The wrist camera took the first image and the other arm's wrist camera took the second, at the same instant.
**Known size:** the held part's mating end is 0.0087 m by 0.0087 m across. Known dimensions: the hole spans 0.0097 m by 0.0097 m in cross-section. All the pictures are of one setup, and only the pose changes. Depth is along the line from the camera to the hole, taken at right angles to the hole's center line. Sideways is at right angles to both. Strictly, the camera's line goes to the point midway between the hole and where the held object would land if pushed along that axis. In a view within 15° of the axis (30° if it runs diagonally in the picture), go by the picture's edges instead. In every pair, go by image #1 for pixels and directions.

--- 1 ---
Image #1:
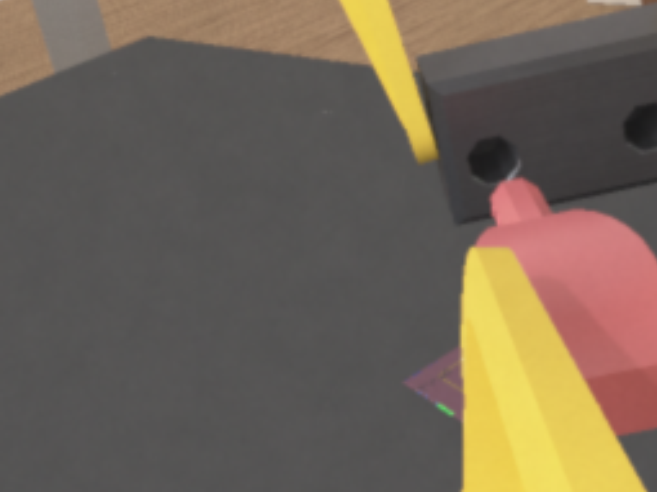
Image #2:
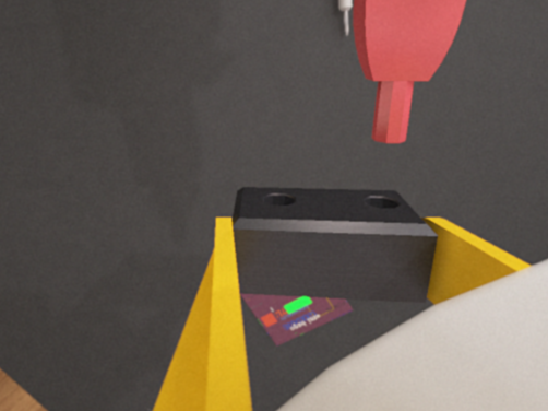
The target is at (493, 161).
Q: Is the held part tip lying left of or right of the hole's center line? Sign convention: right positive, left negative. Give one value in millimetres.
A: 0
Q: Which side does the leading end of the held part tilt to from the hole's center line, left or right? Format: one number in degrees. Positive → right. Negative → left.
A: 0
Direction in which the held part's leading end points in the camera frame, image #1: [-0.02, -0.31, 0.95]

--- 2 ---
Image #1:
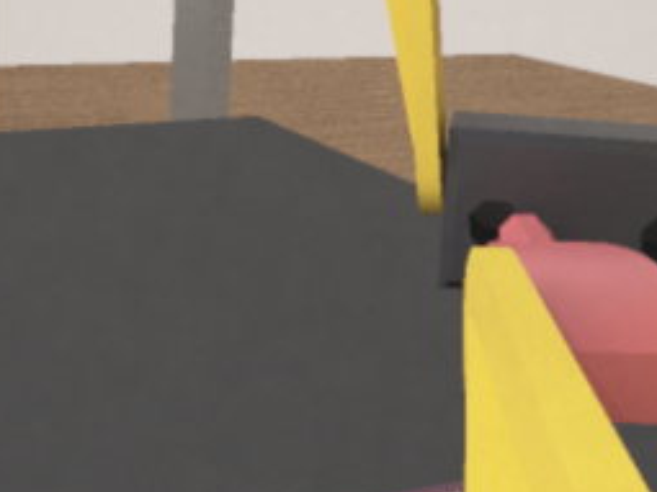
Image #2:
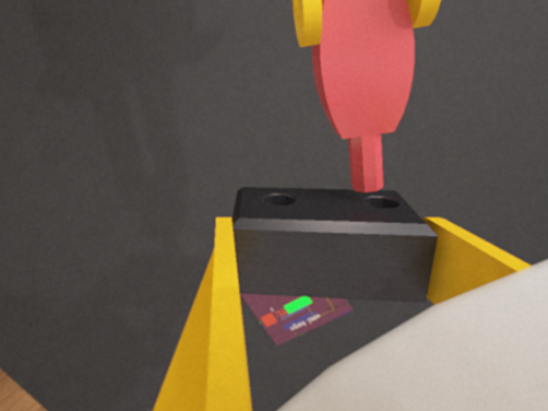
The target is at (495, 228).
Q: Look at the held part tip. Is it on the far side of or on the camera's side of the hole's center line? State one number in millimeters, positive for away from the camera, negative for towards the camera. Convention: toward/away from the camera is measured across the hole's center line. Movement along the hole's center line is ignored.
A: +1
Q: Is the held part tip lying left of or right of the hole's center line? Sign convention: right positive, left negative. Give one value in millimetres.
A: +5
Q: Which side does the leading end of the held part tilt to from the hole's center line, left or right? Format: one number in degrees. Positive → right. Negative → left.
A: -9
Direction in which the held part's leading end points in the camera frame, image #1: [0.01, -0.16, 0.99]

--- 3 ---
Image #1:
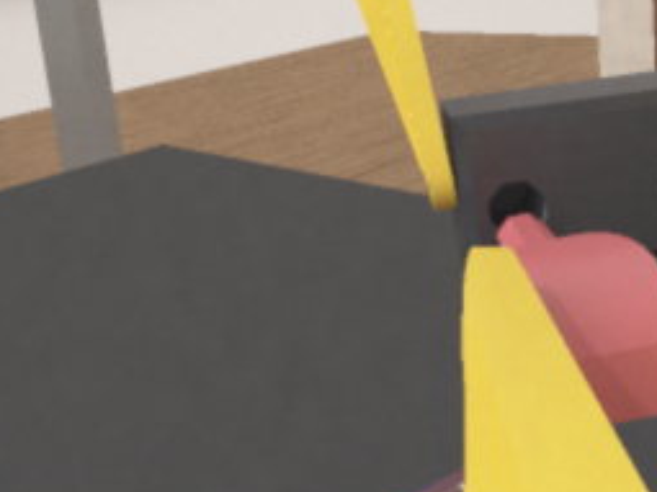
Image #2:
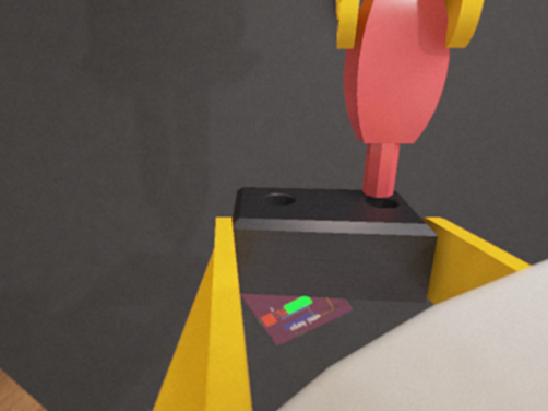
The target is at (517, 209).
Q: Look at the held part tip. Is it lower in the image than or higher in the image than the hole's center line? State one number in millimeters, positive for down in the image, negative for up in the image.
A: +5
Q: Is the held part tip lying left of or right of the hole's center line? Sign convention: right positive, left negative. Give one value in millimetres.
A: +1
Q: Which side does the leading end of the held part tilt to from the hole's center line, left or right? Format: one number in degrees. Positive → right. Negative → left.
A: 0
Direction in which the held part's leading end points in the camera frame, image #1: [0.01, -0.16, 0.99]

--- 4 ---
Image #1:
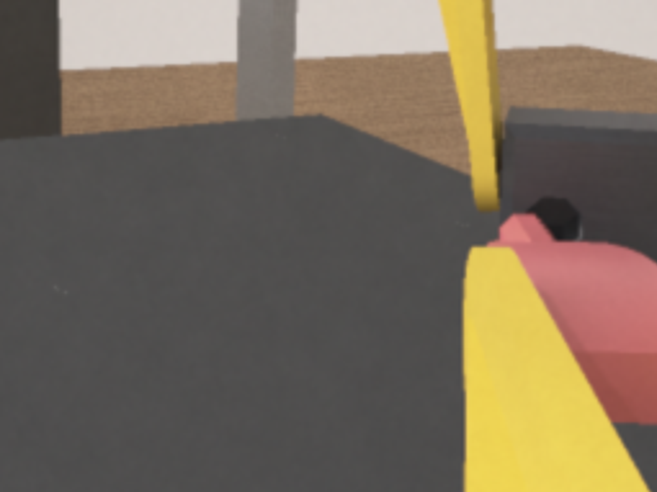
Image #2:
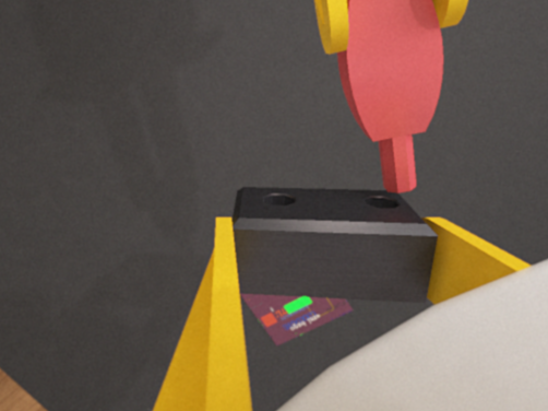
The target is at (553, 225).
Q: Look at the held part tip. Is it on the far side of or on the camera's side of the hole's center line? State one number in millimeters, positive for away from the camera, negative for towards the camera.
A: +2
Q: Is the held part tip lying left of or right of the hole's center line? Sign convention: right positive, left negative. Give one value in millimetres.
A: -5
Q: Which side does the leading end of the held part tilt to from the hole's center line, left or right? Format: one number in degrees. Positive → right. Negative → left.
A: -12
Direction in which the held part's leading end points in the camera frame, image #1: [0.01, -0.16, 0.99]

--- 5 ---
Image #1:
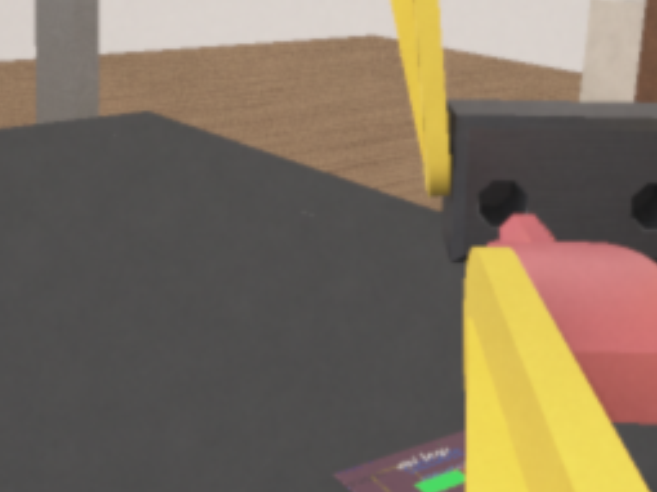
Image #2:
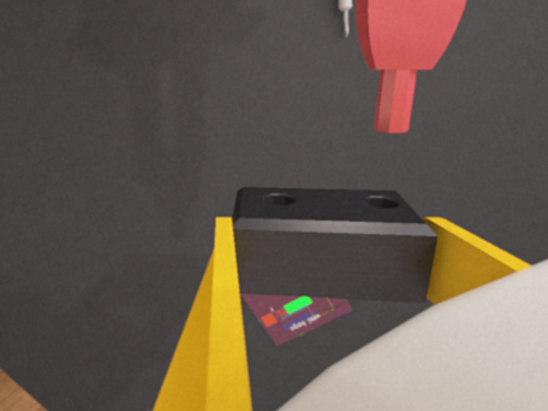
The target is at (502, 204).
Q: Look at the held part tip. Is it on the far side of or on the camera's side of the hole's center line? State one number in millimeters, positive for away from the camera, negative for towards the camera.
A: 0
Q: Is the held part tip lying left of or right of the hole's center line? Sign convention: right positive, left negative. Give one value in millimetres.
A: 0
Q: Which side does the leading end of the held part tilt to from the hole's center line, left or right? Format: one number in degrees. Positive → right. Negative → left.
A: 0
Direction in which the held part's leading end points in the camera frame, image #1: [0.01, -0.16, 0.99]

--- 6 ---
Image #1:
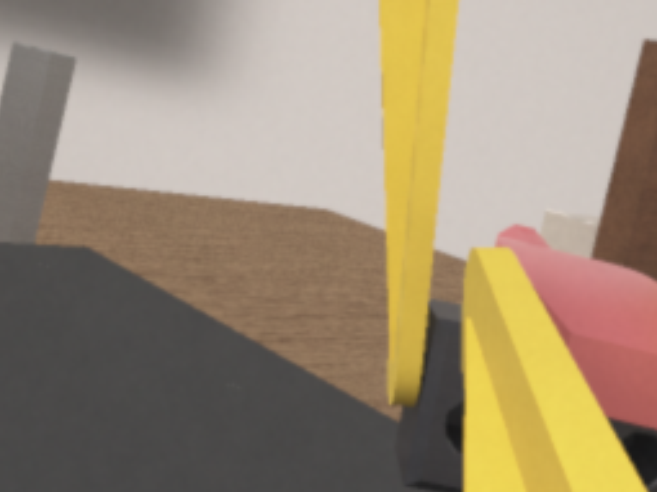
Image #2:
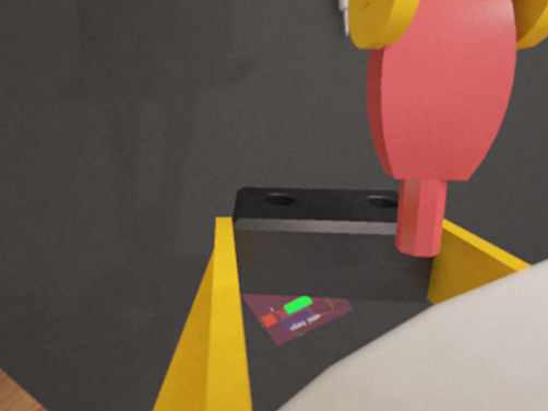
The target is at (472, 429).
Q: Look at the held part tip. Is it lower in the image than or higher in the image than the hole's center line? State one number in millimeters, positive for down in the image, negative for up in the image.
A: -34
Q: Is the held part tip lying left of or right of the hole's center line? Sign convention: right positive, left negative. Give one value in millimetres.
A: +8
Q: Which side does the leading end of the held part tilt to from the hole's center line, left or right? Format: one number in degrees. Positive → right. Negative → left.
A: +1
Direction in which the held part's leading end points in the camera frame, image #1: [-0.01, -0.12, 0.99]
